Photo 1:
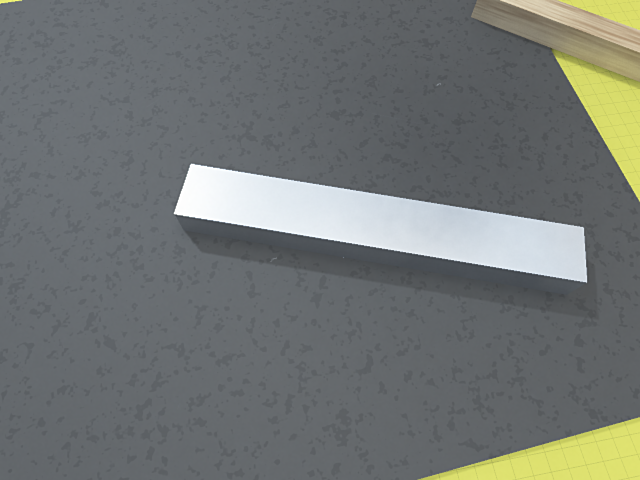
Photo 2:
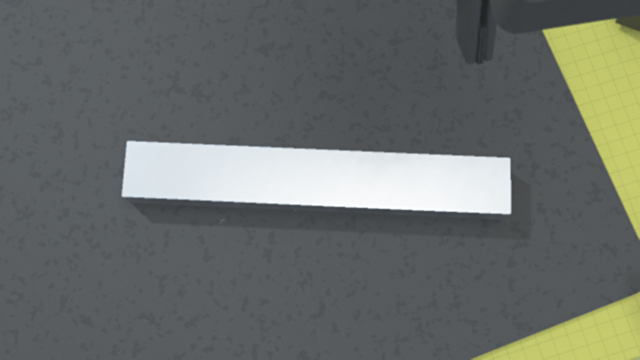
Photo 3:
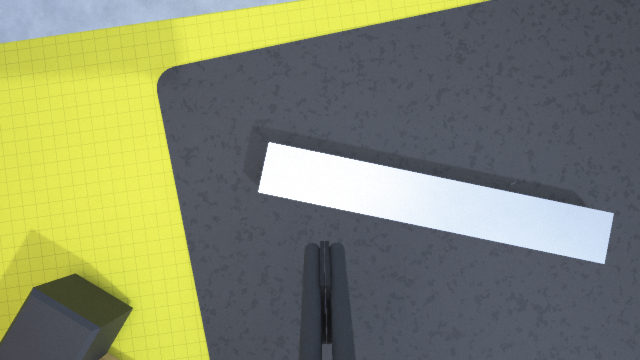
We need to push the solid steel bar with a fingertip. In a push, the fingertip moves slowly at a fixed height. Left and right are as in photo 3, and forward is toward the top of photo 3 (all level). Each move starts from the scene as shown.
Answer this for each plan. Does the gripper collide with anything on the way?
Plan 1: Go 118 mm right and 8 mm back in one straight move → No.
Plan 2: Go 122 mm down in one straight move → No.
